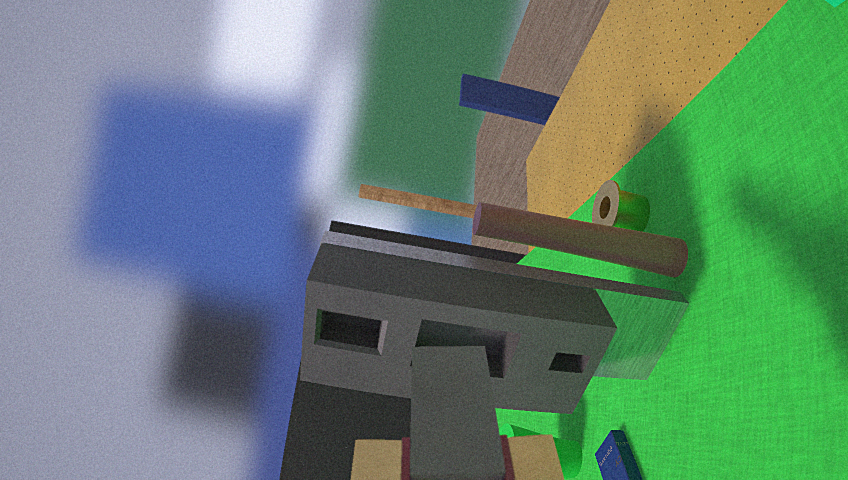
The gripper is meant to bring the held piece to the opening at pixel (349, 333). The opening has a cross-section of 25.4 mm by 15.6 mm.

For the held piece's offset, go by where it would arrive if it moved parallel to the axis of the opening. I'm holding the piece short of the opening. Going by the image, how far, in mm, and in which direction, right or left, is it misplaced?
36.4 mm, right
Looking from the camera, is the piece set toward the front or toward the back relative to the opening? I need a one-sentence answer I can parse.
It is set toward the front.
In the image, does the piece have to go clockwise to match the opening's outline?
Yes.
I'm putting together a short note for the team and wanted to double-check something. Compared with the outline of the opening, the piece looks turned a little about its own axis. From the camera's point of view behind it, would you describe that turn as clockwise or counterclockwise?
Counterclockwise
